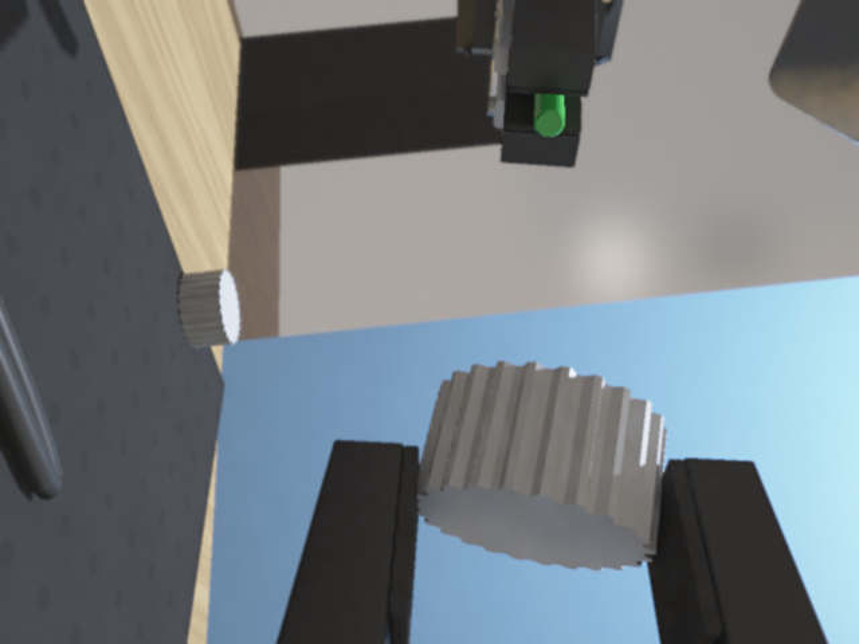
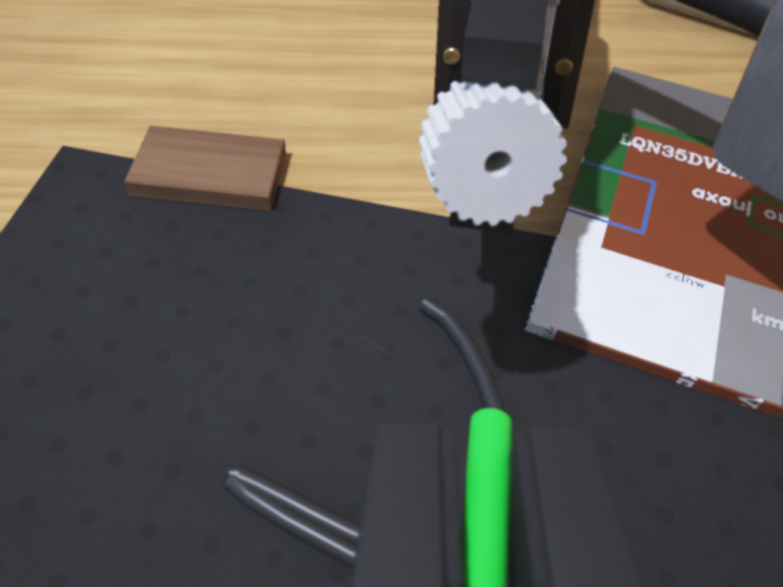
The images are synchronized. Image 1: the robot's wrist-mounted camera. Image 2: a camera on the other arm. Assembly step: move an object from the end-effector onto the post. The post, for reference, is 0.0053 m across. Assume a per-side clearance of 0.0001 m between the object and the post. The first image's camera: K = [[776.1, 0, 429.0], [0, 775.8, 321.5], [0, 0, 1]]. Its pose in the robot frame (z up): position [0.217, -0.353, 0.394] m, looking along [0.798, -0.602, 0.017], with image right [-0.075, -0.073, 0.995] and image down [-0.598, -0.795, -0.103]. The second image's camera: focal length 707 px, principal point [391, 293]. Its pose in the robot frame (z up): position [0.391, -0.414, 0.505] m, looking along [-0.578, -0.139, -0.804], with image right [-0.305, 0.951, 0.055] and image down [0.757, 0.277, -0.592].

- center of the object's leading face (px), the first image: [548, 416]
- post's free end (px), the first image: [549, 124]
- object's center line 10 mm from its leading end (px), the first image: [535, 495]
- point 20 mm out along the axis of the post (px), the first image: [549, 192]
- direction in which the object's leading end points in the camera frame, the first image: [0.23, -0.85, 0.48]
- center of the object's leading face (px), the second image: [498, 164]
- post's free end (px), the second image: [491, 420]
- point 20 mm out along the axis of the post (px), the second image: [497, 316]
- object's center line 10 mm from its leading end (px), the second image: [487, 144]
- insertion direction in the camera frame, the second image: [-0.15, 0.66, -0.73]
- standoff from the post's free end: 63.5 mm
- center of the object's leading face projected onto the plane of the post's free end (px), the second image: [479, 418]
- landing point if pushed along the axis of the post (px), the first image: [548, 132]
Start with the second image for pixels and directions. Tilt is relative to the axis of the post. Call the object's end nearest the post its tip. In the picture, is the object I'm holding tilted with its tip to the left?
No
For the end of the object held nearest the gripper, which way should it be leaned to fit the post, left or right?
right
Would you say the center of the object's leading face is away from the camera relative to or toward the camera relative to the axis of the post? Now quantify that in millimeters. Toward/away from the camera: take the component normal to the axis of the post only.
toward, 0.2 mm
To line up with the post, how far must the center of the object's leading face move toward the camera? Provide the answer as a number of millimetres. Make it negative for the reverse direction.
-0.2
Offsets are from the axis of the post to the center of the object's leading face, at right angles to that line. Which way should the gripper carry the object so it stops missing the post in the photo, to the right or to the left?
It should carry it to the right.
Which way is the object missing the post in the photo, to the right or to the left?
It's missing it to the left.
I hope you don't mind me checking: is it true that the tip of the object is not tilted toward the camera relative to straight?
No
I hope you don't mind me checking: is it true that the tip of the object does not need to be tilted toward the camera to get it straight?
Yes
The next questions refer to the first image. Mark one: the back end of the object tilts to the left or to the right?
left
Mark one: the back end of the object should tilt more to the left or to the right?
right
